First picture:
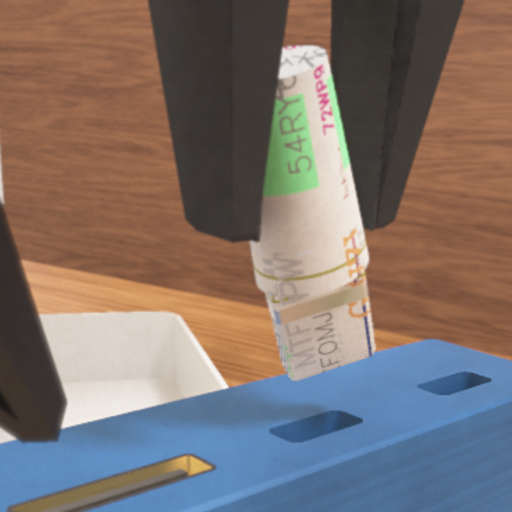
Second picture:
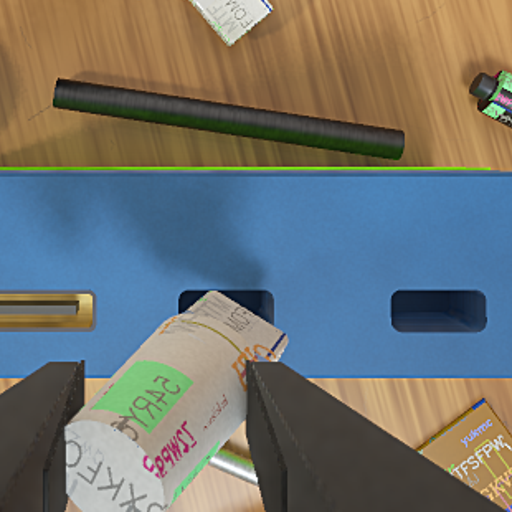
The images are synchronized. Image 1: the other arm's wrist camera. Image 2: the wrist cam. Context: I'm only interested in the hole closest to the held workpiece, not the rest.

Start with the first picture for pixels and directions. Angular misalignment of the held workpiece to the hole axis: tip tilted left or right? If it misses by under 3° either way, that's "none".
Right
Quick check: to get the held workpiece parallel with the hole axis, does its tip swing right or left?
Left
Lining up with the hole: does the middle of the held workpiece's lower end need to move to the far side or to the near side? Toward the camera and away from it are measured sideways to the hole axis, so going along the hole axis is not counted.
Near side
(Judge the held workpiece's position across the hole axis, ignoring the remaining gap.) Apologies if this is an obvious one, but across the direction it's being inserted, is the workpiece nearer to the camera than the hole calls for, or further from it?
further
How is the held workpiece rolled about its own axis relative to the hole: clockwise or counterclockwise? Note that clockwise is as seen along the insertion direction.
Clockwise
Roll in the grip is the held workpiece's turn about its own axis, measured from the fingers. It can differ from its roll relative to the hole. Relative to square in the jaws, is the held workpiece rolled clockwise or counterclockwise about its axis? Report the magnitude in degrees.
25° clockwise
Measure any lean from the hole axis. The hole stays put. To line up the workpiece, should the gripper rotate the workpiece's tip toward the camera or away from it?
Rotate the tip 22° toward the camera.
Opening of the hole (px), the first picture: (317, 425)
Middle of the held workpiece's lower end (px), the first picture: (329, 359)
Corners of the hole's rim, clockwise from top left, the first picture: (263, 430), (336, 408), (368, 421), (294, 444)
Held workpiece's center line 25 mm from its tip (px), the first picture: (310, 255)
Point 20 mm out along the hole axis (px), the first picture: (321, 332)
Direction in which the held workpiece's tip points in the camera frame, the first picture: [0.15, 0.74, 0.65]
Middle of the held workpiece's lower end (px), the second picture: (243, 324)
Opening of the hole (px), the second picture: (226, 311)
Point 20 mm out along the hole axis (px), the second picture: (234, 331)
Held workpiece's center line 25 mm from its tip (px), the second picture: (201, 372)
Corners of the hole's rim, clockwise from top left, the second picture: (178, 289), (274, 289), (274, 332), (178, 332)
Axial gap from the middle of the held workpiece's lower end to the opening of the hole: 13.9 mm
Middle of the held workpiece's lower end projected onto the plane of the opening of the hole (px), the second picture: (237, 311)
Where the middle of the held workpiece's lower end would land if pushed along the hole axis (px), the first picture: (325, 423)
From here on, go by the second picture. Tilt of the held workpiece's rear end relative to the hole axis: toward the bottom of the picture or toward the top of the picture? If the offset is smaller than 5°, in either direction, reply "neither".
Down
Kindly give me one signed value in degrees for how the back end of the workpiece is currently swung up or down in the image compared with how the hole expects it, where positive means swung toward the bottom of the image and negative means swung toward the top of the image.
+7°
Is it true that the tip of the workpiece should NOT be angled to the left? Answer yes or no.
no
